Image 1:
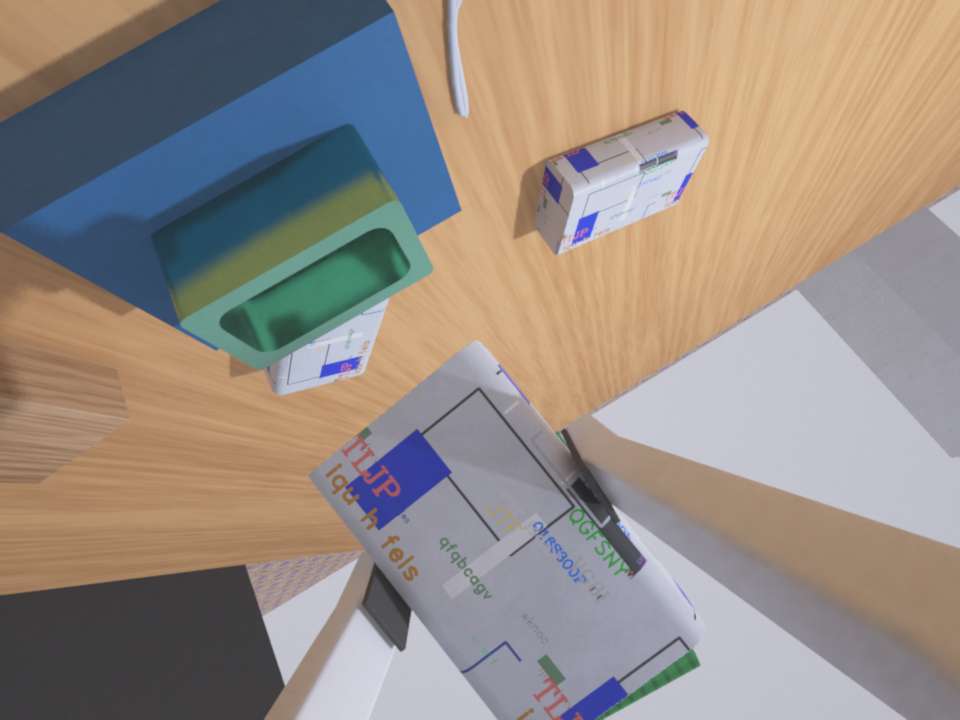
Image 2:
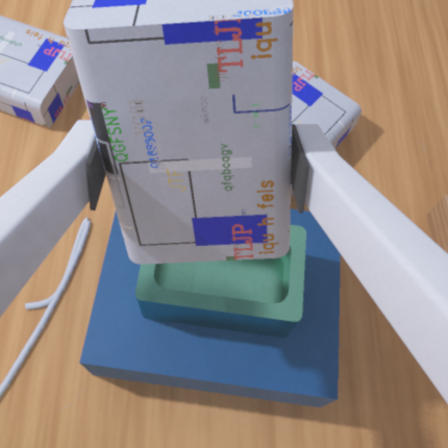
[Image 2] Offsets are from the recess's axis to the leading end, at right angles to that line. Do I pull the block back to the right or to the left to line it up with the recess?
right
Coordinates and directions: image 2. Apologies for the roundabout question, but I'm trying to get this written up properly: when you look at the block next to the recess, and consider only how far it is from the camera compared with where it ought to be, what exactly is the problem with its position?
It's too close to the camera
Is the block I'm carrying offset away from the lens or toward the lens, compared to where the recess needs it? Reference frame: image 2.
It's offset toward the lens.
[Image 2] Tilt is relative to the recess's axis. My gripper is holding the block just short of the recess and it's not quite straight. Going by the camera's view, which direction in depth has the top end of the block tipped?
Away from the camera
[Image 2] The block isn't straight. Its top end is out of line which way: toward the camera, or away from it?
away
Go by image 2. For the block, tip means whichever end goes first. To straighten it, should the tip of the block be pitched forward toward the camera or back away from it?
The tip should be pitched back away from the camera.
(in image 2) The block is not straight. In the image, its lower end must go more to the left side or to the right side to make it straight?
left
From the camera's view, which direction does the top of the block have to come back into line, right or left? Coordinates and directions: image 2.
Right
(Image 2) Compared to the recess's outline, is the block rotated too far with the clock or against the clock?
against
